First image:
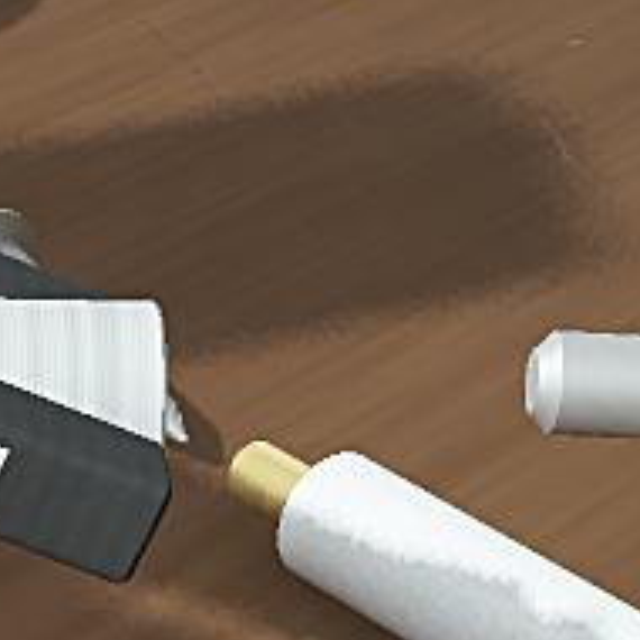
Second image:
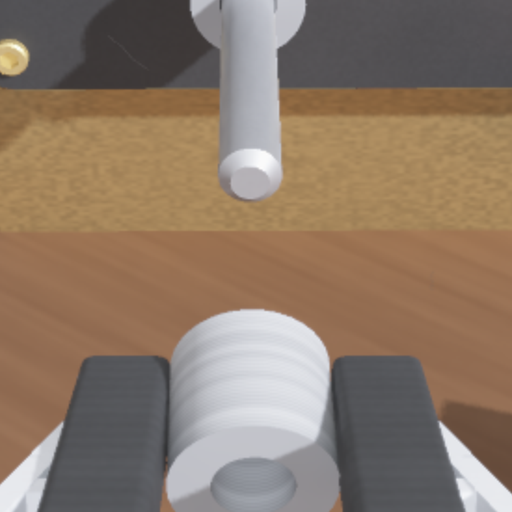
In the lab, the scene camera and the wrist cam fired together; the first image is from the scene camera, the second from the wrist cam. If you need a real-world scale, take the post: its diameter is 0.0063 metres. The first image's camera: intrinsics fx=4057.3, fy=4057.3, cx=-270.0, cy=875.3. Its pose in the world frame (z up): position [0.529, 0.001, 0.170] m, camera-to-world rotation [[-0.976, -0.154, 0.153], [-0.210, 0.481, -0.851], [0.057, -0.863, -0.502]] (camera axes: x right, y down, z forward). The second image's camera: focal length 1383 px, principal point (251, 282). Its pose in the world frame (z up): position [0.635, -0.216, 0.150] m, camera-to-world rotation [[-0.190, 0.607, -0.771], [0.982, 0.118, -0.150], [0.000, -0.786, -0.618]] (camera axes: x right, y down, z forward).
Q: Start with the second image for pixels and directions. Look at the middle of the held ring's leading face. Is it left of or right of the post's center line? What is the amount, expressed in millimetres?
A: left, 0.2 mm

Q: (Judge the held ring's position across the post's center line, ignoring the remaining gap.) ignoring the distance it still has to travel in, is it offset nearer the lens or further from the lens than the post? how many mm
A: further from the lens, 3.7 mm

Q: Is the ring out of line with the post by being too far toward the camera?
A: No

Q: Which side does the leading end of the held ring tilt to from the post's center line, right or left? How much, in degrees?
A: left, 1 deg

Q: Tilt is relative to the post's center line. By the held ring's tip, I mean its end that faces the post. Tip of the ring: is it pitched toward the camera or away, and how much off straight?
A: Toward, 2°
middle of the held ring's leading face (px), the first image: (154, 414)
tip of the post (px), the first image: (531, 381)
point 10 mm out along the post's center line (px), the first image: (371, 372)
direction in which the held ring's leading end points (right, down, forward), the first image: [1.00, 0.02, 0.01]
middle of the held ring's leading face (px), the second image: (249, 367)
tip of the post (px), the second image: (250, 182)
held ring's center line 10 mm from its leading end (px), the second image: (252, 452)
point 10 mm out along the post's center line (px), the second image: (250, 243)
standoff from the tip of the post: 23.1 mm
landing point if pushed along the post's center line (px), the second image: (248, 213)
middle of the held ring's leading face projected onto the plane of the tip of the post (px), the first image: (522, 435)
